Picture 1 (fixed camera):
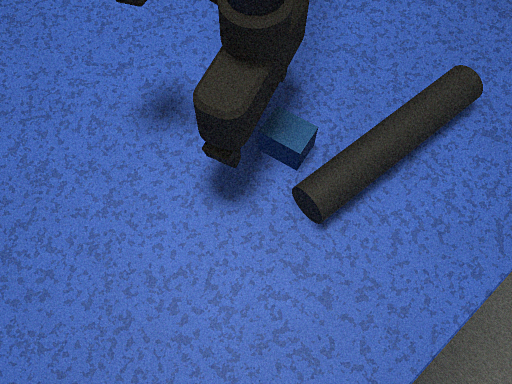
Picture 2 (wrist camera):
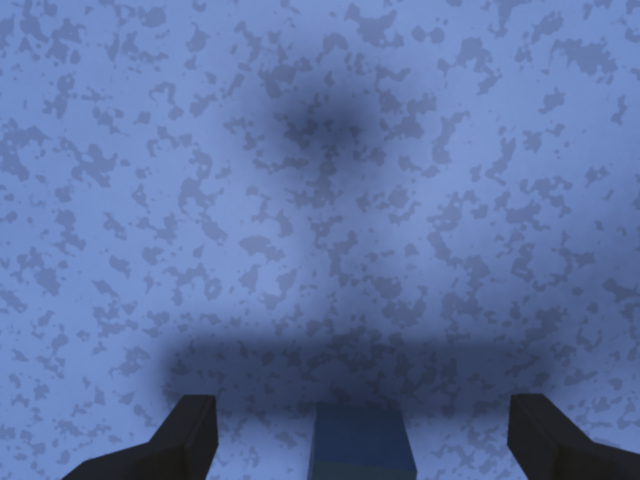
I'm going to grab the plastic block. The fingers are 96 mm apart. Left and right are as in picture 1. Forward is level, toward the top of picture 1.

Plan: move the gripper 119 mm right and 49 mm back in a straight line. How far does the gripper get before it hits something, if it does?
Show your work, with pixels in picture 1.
Path of the gripper's tip: [253, 115] to [382, 160]
Height above the table: 30 mm to 30 mm
After 57 mm, a finger hits the rod at [295, 187].
Answer: About 57 mm
